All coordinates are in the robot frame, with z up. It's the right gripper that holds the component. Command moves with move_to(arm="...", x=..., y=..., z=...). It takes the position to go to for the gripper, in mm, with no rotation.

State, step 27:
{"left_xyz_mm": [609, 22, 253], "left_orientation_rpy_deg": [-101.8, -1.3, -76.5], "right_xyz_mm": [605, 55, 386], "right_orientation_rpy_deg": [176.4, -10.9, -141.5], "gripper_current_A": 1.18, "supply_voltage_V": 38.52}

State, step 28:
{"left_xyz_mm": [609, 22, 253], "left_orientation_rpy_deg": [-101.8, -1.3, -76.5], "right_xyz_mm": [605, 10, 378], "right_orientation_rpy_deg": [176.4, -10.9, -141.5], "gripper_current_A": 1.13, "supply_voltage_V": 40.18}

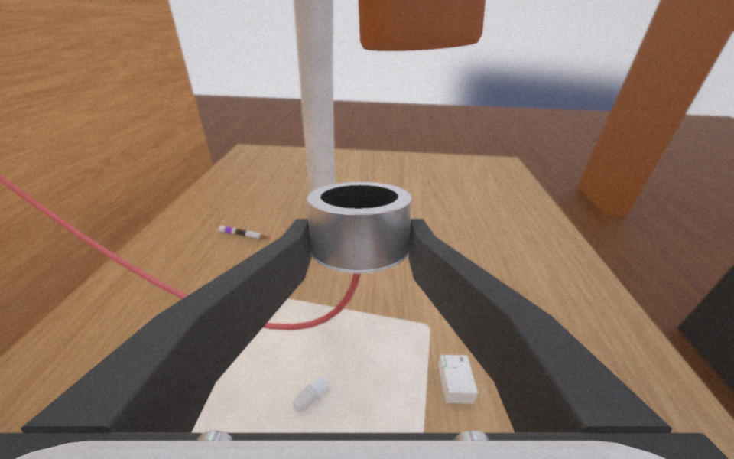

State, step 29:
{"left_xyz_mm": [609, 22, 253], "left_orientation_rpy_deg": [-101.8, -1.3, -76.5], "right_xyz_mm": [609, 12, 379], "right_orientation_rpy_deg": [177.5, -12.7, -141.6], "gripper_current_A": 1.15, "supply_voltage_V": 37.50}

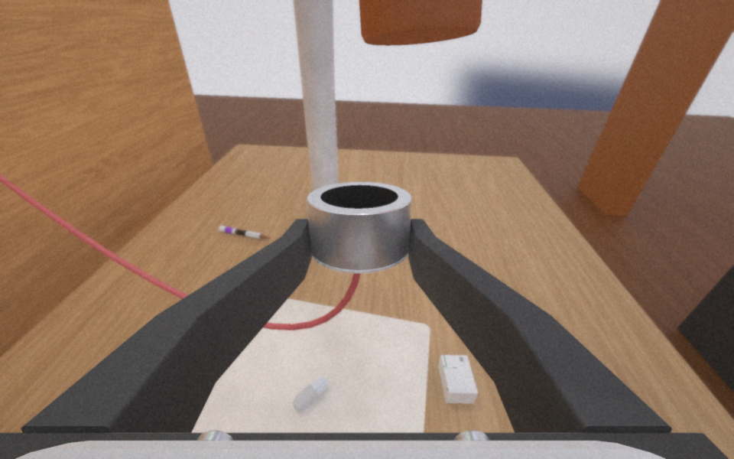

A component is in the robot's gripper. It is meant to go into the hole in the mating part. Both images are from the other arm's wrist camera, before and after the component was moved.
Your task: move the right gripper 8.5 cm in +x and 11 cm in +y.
move_to(arm="right", x=694, y=122, z=379)
